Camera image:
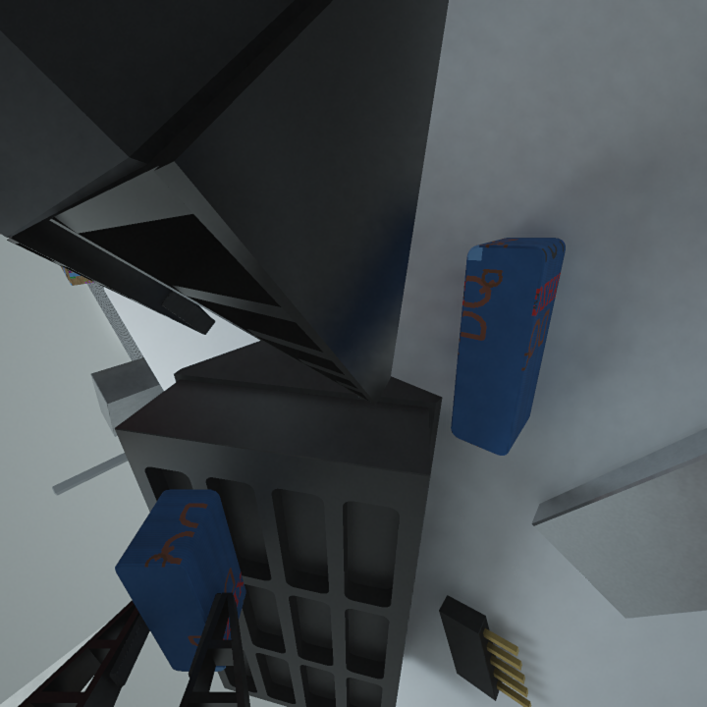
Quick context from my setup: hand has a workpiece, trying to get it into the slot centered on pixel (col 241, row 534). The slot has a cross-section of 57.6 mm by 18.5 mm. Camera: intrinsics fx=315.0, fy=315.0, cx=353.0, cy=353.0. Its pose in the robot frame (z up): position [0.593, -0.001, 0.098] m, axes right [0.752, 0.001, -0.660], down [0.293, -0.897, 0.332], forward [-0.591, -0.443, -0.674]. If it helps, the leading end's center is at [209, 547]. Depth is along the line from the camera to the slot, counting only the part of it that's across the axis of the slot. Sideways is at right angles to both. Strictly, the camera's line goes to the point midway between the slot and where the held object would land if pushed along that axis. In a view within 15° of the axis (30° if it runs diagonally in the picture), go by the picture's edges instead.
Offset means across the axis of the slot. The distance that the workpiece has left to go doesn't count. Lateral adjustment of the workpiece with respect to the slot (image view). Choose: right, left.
Right

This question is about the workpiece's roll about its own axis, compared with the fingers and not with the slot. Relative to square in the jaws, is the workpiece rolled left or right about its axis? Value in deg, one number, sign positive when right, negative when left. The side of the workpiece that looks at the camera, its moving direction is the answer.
0

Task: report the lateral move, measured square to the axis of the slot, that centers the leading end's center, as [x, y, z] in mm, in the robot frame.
[2.0, -11.6, -1.1]

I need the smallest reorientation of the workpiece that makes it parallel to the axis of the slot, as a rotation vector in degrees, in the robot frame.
[0, -11, 0]

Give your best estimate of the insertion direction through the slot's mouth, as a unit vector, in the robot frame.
[-0.50, 0.00, -0.86]

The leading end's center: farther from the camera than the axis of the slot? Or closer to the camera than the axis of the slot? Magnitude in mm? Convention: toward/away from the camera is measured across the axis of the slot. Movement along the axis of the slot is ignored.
Closer, 9.2 mm

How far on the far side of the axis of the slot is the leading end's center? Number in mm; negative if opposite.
-9.2

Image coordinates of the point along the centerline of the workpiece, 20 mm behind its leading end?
[179, 620]

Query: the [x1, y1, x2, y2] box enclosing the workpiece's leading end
[162, 489, 246, 593]

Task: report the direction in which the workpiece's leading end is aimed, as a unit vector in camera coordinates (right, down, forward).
[0.00, -0.45, 0.89]

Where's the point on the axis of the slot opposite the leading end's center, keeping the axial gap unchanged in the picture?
[222, 569]

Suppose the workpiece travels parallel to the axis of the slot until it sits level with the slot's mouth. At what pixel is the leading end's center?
[230, 512]

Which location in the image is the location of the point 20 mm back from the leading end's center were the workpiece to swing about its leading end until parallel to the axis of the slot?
[166, 618]
